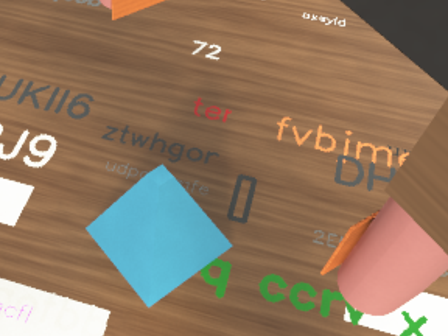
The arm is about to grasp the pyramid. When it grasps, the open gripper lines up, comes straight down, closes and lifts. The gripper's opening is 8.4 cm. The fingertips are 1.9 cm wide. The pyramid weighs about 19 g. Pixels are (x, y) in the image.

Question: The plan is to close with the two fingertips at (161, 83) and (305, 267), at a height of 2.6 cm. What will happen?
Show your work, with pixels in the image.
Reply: Way in: clear.
Between the pads: nothing. They close 0.7 cm to the side of it.
Answer: The fingers miss it, and close on air.
